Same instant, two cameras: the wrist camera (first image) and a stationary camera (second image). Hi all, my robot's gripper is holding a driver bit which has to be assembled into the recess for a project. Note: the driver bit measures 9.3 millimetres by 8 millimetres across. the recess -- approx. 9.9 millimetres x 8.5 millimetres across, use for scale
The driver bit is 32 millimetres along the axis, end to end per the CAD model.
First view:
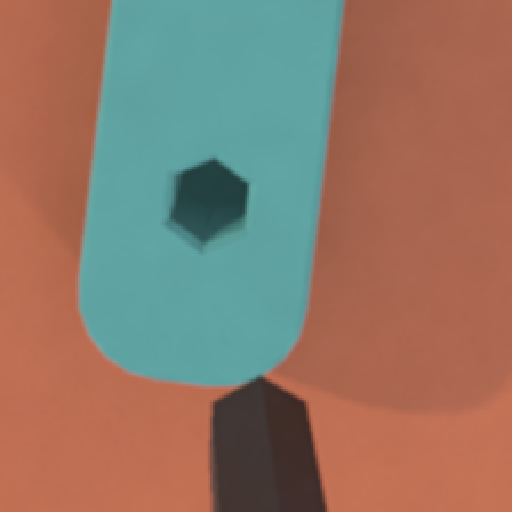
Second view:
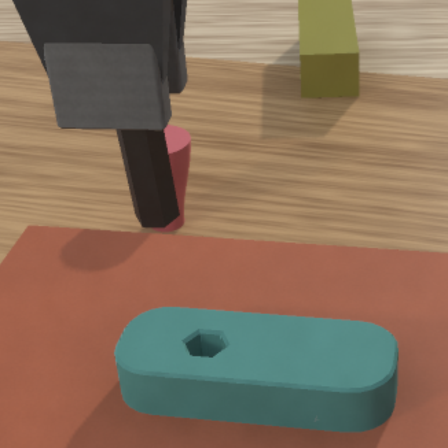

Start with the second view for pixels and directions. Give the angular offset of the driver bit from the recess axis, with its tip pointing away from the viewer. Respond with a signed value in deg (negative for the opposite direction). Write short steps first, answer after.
Tip at x=158, y=217
20 mm back along its center line: x=140, y=134
If it were straight, that would be at x=145, y=127
The difference has a component of 5.2 px toward the viewer
At about 2.33 px/mm, that's 5.2 / 2.33 = 2.2 mm
Its tail end leans asin(2.2 / 20) = 6° that way, so its tip points away from the viewer
Answer: 6
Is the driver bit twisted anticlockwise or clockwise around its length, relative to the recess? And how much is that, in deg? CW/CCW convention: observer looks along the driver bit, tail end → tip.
4° anticlockwise
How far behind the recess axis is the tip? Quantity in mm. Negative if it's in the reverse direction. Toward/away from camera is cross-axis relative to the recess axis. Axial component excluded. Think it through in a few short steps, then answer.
The second view: tip at x=158, y=217, recess at x=205, y=342
The first view: tip at x=257, y=425, recess at x=208, y=203
Let g be the gap along the axis, d the offset away from the second view's camera, and s the offset to the right in the second view
s ≈ -6.8 mm
In the second view it looks 26.5 mm out along the axis: 0.79 g + 0.61 d + 0.01 s = 26.5
In the first view it looks 8.6 mm across the axis (right is positive): -0.9 d - 0.44 s = 8.6
Solving: g = 38.4 mm, d = -6.2 mm
Answer: -6.2
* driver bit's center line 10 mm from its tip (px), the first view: x=265, y=494
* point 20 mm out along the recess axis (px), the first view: x=190, y=275
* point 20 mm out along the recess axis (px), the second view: x=197, y=271
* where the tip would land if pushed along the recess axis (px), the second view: x=177, y=363
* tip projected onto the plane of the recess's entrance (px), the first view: x=276, y=250
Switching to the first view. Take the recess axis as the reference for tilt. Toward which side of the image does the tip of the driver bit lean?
Left
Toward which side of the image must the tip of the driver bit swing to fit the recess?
Right
